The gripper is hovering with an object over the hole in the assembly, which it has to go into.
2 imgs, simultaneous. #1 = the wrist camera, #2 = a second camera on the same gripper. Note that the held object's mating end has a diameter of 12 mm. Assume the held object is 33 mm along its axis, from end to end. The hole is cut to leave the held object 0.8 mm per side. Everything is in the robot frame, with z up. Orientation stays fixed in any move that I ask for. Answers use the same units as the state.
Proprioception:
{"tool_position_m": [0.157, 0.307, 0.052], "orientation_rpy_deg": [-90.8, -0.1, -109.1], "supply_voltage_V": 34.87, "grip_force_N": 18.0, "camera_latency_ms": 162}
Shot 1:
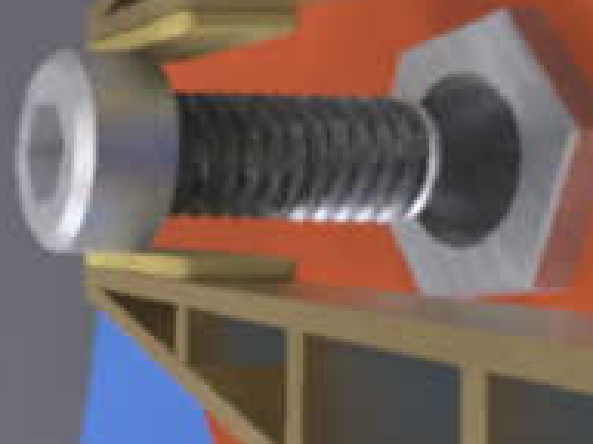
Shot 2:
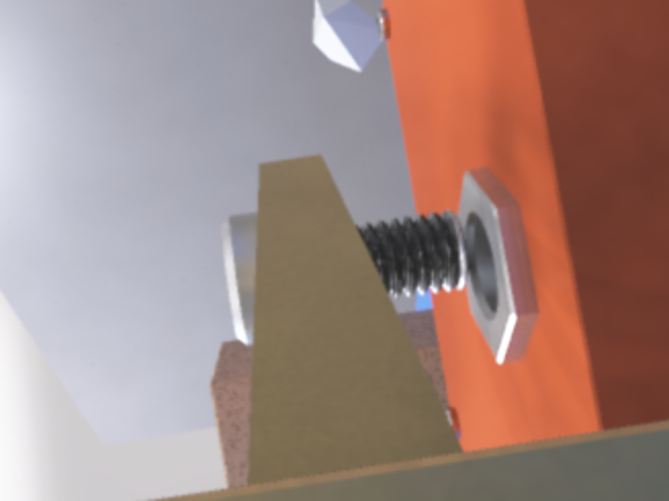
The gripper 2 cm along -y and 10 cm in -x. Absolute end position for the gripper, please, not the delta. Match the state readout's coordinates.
[0.057, 0.287, 0.052]
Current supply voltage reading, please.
34.87 V
